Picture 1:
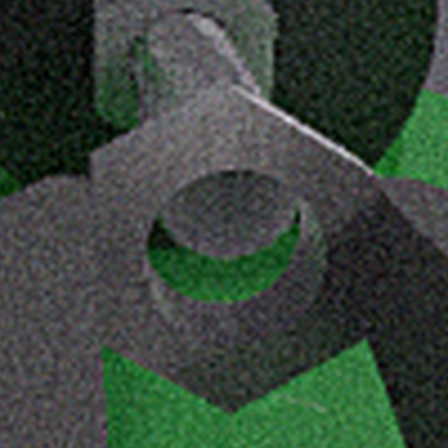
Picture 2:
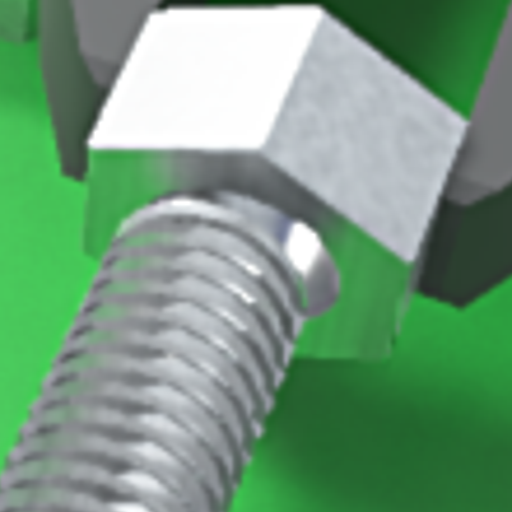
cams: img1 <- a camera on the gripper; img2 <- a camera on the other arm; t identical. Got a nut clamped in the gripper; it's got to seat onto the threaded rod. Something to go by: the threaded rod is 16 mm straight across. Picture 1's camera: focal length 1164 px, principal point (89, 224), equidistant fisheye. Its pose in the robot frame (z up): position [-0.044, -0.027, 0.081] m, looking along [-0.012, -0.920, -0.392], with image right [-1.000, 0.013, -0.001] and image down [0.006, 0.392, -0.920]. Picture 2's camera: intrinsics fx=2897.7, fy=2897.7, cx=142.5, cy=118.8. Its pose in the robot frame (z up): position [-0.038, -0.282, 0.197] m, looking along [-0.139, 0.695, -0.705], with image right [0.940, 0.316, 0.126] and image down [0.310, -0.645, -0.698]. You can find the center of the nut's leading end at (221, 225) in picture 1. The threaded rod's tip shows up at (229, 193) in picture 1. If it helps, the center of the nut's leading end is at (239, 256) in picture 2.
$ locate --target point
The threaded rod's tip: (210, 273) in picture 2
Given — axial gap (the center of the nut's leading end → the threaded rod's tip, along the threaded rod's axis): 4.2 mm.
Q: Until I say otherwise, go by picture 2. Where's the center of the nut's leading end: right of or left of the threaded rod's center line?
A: right

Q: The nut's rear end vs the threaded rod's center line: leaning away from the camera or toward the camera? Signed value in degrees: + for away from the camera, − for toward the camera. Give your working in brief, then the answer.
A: Leading end at (239, 256)
10 mm back along its center line: (283, 157)
If it were straight, that would be at (277, 170)
The difference has a component of 16.6 px toward the camera
At about 8.94 px/mm, that's 16.6 / 8.94 = 1.9 mm
Its rear end leans asin(1.9 / 10) = 11° that way, so its leading end points away from the camera
So: -11

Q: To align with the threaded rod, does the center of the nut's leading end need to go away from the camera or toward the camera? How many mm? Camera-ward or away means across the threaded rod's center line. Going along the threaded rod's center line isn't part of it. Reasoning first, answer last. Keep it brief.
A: Picture 2: leading end at (239, 256), threaded rod at (210, 273)
Picture 1: leading end at (221, 225), threaded rod at (229, 193)
Let g be the gap along the axis, d the offset away from picture 2's camera, and s the offset to the right in picture 2
s ≈ 1.5 mm
In picture 2 it looks 2.1 mm out along the axis: 0.74 g - 0.67 d = 2.1
In picture 1 it looks 2.8 mm out along the axis: 0.39 g + 0.9 d - 0.2 s = 2.8
Solving: g = 4.3 mm, d = 1.6 mm
So: toward, 1.6 mm
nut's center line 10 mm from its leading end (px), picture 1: (231, 249)
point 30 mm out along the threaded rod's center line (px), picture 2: (320, 24)
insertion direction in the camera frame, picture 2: [-0.32, 0.65, -0.70]
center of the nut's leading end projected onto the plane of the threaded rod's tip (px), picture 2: (223, 295)
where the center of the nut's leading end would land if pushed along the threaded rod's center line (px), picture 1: (216, 209)

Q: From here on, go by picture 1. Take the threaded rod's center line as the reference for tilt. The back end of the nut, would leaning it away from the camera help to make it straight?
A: Yes

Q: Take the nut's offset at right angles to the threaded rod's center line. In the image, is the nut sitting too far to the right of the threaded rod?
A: No

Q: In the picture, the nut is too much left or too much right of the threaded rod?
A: Too much left
